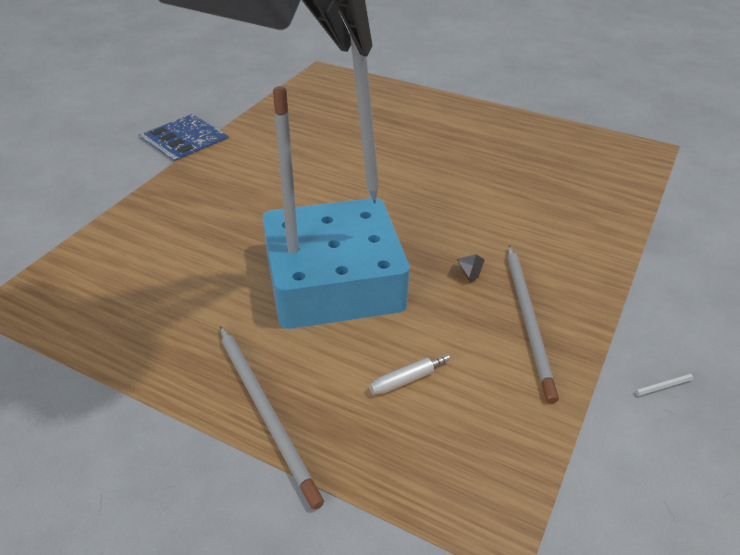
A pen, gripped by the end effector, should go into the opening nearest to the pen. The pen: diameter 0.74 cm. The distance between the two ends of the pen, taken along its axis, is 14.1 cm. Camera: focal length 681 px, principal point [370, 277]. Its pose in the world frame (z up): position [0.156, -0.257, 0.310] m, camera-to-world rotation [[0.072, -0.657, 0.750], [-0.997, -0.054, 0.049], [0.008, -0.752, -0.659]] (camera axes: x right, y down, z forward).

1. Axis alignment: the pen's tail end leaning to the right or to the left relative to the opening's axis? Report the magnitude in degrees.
5 degrees left
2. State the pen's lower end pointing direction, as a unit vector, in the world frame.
[0.11, -0.08, -0.99]
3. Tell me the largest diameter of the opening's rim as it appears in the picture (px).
12
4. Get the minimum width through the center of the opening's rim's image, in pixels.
8
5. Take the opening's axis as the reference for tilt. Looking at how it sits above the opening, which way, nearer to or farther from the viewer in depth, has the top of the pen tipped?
Toward the viewer
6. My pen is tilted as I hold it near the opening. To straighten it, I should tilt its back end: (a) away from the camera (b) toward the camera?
a
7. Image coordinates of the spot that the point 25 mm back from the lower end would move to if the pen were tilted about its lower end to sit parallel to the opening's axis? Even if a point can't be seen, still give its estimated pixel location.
[375, 169]
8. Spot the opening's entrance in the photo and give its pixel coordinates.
[374, 238]
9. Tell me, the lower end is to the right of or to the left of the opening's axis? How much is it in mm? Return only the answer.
0 mm
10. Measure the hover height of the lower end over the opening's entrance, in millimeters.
28
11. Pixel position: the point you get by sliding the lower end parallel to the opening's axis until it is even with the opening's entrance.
[374, 238]
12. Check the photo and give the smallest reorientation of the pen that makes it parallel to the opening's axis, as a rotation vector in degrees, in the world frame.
[5, 6, 0]
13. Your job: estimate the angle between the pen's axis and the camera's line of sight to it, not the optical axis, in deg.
49
